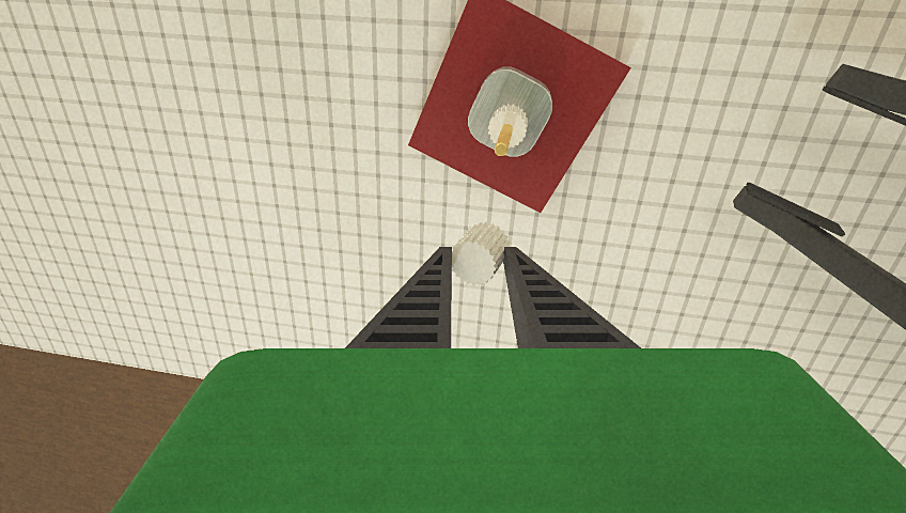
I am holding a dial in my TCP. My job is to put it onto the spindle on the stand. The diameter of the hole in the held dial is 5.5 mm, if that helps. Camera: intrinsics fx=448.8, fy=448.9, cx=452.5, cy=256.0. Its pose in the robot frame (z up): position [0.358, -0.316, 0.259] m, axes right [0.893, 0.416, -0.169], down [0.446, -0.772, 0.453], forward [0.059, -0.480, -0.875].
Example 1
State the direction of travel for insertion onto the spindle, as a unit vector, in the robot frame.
[0.00, 0.00, -1.00]
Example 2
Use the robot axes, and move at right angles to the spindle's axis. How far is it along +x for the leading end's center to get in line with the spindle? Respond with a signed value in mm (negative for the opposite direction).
-11.4
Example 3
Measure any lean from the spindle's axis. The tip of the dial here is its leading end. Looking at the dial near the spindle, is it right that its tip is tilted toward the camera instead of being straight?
Yes
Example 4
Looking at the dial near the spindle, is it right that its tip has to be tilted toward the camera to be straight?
No
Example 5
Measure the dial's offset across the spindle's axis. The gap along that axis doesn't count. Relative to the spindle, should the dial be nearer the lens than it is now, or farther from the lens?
Nearer
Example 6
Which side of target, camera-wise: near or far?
Far.
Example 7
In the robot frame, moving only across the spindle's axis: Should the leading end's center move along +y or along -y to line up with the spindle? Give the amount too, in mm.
+y, 29.7 mm
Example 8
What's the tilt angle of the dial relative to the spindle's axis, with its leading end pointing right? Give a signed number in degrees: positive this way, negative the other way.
12.3
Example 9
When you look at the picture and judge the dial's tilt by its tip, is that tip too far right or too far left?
The tip is too far right.
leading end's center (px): [487, 243]
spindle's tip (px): [500, 149]
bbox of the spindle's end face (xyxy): [495, 144, 506, 155]
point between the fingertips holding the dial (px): [477, 254]
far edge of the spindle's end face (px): [499, 155]
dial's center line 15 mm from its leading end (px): [474, 260]
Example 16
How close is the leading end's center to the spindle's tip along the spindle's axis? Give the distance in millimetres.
Hard to tell from nearly end-on: probably 12 to 31 mm. A look from the side would settle it.
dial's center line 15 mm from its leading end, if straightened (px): [483, 261]
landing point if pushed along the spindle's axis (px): [492, 225]
